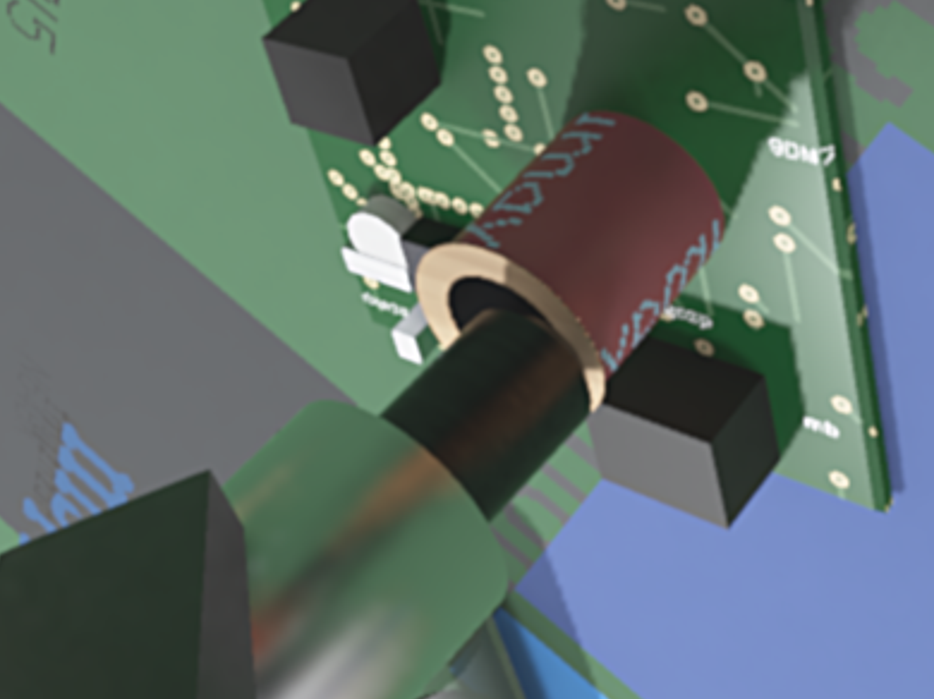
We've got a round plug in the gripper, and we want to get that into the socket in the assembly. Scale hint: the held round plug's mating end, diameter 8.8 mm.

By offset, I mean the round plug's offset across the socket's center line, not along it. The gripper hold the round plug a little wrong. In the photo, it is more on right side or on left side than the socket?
Right side
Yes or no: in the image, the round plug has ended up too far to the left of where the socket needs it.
No
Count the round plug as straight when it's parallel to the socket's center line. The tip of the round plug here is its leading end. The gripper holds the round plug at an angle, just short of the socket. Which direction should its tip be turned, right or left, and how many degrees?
Left, 2 degrees
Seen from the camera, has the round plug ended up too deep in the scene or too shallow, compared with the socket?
Too shallow
